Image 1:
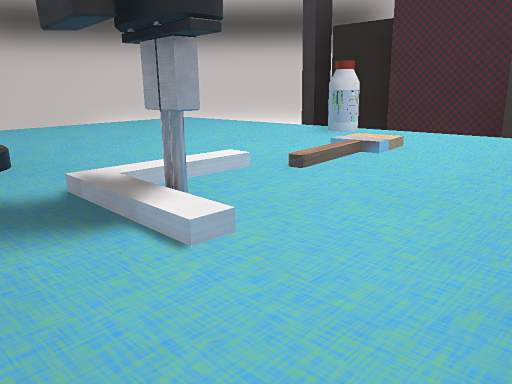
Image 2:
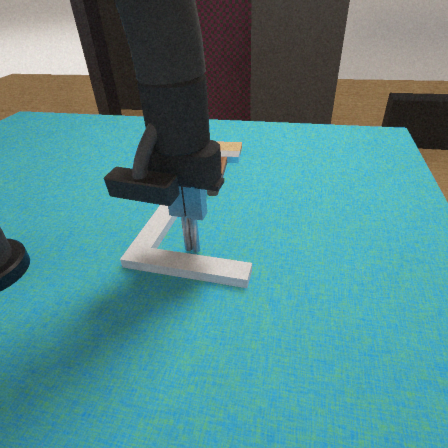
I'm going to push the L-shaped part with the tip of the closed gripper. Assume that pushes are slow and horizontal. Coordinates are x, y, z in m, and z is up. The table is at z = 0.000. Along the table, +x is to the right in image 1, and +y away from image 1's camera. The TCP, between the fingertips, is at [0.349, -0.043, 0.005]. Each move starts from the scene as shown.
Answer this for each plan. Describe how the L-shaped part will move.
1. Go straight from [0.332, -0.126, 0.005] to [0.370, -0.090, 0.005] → It slides, and turns counterclockwise by about 15° (seen from above).
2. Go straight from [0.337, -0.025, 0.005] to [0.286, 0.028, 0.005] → It slides along with almost no turn.
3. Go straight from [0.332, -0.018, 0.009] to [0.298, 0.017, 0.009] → It slides along with almost no turn.
